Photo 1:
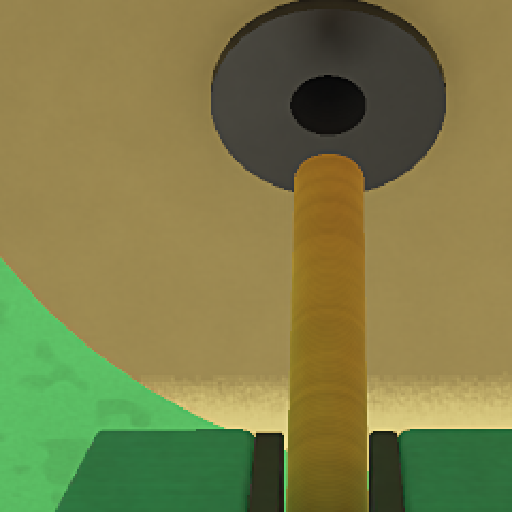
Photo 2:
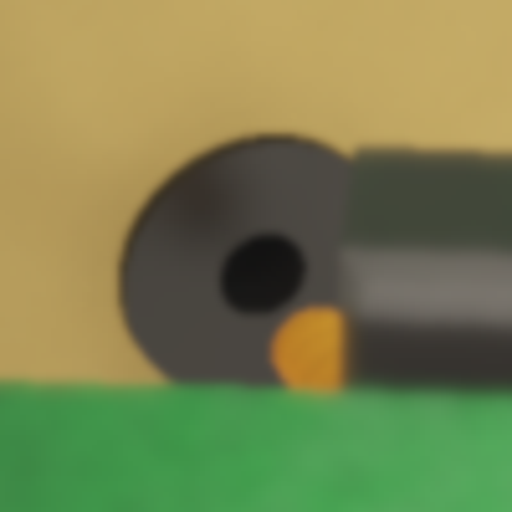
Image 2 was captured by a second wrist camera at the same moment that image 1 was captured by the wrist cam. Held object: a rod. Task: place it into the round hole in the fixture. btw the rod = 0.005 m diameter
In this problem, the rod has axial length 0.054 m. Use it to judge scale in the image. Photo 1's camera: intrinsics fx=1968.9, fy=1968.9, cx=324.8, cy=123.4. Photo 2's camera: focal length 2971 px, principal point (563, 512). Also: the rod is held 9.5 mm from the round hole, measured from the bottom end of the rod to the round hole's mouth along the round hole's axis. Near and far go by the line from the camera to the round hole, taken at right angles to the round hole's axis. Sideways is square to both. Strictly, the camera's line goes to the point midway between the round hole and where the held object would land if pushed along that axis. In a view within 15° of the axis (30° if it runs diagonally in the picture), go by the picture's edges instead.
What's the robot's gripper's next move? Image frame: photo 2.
It's lined up and straight, so slide it straight in.
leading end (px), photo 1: (329, 180)
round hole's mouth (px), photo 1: (328, 105)
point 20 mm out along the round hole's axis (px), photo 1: (328, 280)
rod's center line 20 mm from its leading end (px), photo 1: (328, 374)
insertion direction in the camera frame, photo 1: [0.00, -0.61, 0.79]
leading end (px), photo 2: (312, 345)
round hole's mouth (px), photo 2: (262, 274)
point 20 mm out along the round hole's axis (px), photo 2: (381, 430)
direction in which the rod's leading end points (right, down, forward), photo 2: [-0.42, -0.51, 0.75]
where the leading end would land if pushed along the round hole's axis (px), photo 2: (258, 275)
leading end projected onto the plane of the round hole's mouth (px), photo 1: (328, 102)
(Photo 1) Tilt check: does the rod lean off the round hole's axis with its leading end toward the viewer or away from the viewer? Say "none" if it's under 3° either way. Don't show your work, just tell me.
none
